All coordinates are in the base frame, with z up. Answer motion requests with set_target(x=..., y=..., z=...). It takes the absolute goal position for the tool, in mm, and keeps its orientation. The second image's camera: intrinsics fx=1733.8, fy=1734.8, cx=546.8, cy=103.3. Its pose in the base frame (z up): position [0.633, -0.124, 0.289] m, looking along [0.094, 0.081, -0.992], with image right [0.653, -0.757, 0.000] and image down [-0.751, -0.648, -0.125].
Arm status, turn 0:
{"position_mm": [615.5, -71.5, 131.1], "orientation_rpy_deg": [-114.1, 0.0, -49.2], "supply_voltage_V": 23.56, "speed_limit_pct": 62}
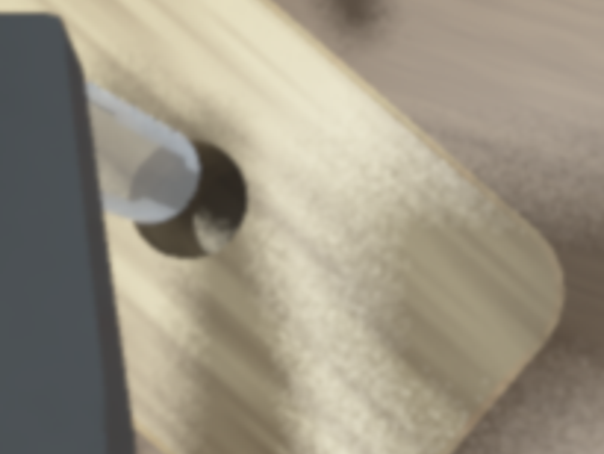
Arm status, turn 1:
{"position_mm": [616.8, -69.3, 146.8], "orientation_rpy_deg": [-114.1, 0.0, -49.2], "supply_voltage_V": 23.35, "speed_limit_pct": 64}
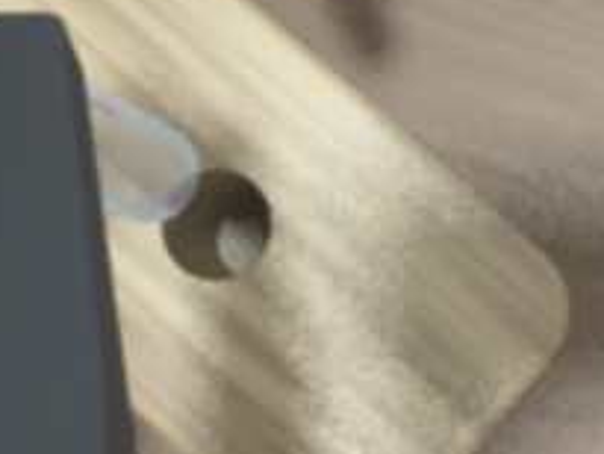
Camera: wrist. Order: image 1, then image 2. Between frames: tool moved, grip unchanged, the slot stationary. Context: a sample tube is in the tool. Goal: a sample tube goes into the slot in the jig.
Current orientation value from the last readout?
[-114.1, 0.0, -49.2]
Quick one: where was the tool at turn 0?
[615.5, -71.5, 131.1]
